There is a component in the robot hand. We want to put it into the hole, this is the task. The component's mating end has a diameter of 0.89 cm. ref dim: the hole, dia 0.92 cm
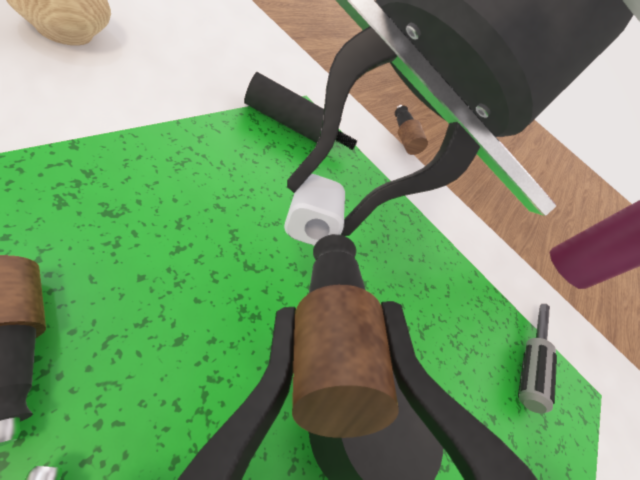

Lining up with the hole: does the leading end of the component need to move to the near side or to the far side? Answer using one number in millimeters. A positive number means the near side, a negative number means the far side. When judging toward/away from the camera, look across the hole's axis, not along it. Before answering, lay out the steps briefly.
Tip at (333, 242), hole at (317, 229)
Gap along the axis ≈ 0.9 mm
Pushed straight in, it lands at (334, 240)
Its miss has a component of 9.0 px to the far side
Scale that way ≈ 2.24 px/mm
Offset = 9.0 / 2.24 = 4.0 mm
Final answer: +4.0

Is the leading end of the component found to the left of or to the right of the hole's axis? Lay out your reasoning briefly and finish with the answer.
Tip at (333, 242), hole at (317, 229)
Gap along the axis ≈ 0.9 mm
Pushed straight in, it lands at (334, 240)
Its miss has a component of 18.3 px right
Scale that way ≈ 2.73 px/mm
Offset = 18.3 / 2.73 = 6.7 mm
Final answer: right

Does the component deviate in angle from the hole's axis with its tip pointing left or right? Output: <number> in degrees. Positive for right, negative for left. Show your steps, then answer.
Tip at (333, 242)
50 mm back along its center line: (341, 364)
If it were straight, that would be at (323, 363)
The difference has a component of 18.3 px right
At about 4.16 px/mm, that's 18.3 / 4.16 = 4.4 mm
Its tail end leans asin(4.4 / 50) = 5° that way, so its tip points left
Final answer: -5

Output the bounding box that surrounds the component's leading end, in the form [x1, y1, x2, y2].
[324, 233, 343, 249]

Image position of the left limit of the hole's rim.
(304, 227)

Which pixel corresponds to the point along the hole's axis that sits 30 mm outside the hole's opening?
(307, 287)

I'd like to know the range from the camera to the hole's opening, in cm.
11.6 cm

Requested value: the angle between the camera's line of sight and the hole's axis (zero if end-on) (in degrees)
34°

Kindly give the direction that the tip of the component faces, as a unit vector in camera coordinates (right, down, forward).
[0.00, -0.59, 0.81]
